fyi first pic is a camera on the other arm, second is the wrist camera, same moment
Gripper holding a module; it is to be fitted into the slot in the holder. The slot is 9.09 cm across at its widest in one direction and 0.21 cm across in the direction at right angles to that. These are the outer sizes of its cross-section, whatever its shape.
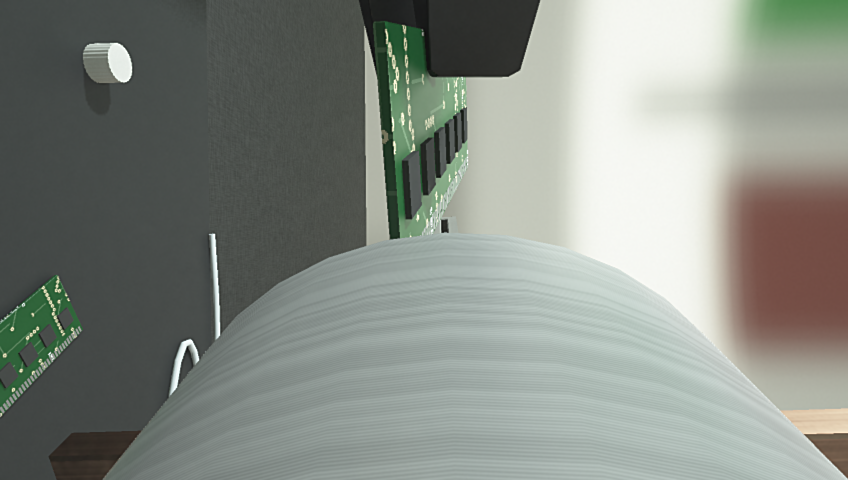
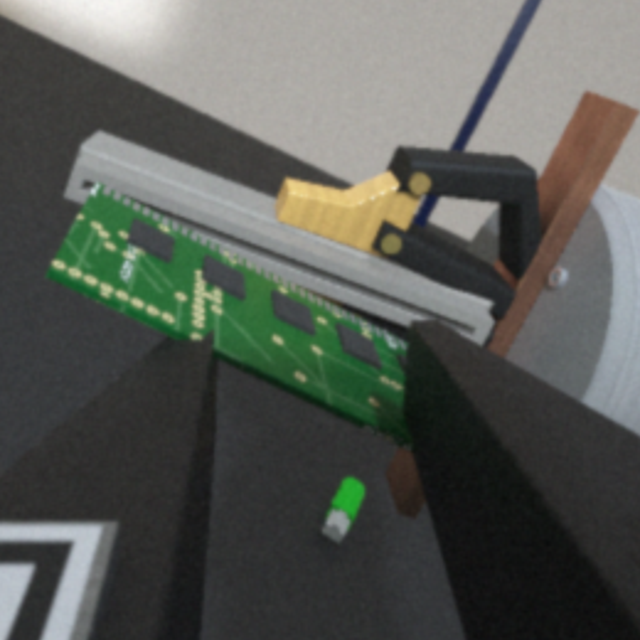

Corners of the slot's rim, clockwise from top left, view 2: (92, 183), (468, 326), (464, 334), (89, 192)
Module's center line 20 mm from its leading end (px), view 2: (315, 345)
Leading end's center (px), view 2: (302, 292)
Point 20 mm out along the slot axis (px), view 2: (283, 301)
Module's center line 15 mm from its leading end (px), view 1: (441, 142)

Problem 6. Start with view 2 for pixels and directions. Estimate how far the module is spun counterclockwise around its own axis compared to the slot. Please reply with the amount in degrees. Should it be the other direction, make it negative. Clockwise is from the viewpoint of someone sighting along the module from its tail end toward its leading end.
-9

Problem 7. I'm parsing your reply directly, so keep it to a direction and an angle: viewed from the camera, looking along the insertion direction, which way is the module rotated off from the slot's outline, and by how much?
clockwise 9°
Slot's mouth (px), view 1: (445, 256)

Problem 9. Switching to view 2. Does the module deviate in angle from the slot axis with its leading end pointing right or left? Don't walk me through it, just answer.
Left

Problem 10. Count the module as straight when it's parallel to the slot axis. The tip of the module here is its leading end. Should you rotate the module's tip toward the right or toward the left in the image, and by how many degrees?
Toward the right, 5°
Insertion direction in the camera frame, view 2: [0.02, -0.26, 0.96]

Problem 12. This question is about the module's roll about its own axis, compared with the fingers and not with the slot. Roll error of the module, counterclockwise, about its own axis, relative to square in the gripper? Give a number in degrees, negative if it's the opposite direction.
-30
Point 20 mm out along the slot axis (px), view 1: (441, 174)
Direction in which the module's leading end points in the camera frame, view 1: [0.05, 0.94, 0.33]

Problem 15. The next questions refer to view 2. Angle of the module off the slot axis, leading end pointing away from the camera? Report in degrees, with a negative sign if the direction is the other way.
-2

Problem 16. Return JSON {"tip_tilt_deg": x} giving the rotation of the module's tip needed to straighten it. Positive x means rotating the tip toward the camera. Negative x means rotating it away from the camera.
{"tip_tilt_deg": -2}
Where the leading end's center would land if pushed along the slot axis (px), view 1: (446, 260)

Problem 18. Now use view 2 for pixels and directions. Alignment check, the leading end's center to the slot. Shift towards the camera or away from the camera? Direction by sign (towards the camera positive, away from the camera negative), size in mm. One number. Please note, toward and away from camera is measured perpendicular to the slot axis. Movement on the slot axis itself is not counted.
1.5

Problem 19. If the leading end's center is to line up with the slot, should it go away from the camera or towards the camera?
Towards
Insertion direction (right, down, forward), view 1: [0.05, 0.97, 0.24]
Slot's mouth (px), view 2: (283, 260)
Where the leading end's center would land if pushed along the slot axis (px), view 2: (300, 266)
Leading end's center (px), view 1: (443, 207)
